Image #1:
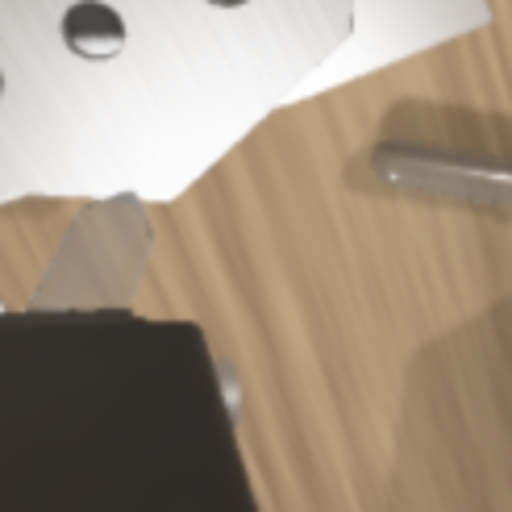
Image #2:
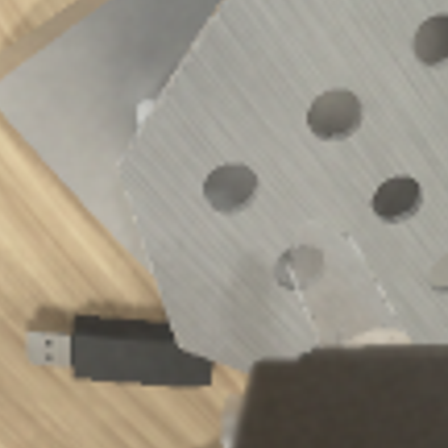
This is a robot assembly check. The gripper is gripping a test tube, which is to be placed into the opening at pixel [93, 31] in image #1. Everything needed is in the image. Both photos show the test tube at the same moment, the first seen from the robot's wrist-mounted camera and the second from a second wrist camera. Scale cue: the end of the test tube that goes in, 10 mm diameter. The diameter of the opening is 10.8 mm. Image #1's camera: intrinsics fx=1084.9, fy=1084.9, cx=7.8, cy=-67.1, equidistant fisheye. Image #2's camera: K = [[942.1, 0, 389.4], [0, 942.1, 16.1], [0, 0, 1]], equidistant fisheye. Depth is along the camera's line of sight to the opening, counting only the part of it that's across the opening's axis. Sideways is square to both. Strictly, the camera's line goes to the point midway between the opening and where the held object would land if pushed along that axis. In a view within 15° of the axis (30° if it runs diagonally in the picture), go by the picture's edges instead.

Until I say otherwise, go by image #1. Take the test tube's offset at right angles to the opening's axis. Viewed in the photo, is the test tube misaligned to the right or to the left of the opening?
Right

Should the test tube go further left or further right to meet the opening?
left

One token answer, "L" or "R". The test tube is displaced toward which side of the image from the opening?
R
